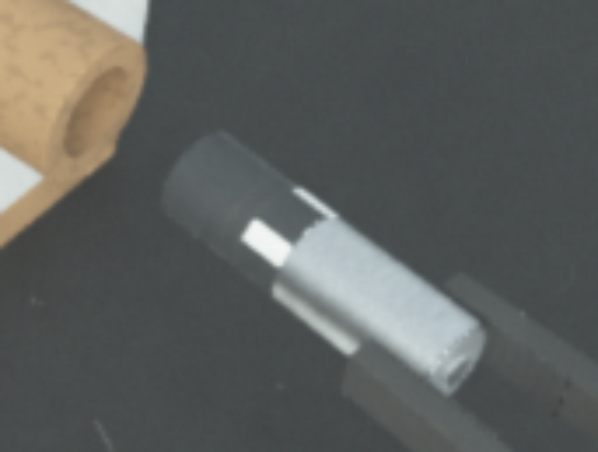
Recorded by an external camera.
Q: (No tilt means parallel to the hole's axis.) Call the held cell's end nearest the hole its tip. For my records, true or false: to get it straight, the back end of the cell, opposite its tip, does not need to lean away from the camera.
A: False
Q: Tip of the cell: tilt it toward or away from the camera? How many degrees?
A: Toward, 5°
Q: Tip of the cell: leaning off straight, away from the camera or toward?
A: Away
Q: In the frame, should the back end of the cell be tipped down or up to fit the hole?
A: up
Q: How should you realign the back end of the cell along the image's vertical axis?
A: Tilt it up
